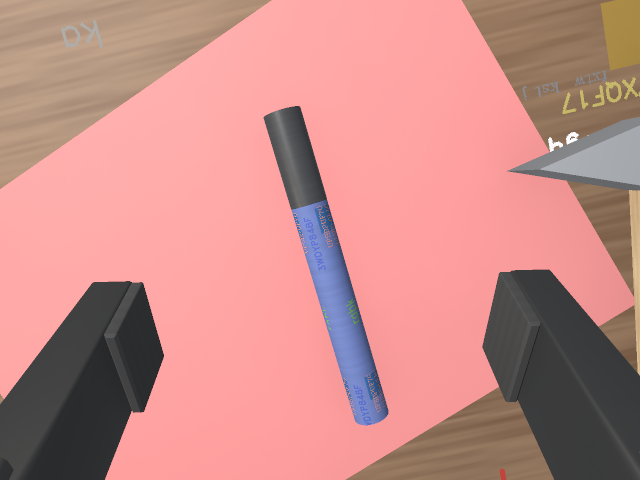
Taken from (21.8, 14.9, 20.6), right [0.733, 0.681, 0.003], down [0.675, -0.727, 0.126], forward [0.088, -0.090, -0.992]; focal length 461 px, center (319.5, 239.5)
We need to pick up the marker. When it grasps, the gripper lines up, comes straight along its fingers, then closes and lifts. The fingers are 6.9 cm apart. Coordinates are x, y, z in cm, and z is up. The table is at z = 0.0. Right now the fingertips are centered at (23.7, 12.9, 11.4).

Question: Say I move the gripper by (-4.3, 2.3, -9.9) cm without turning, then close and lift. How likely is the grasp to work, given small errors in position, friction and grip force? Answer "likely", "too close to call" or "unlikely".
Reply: too close to call
